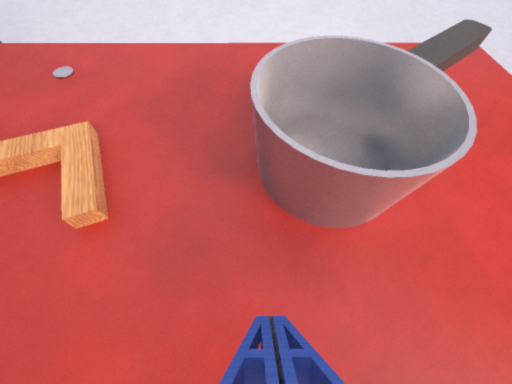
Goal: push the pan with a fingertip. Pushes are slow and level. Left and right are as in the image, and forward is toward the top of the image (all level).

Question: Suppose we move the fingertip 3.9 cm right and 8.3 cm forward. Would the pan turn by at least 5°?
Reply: No
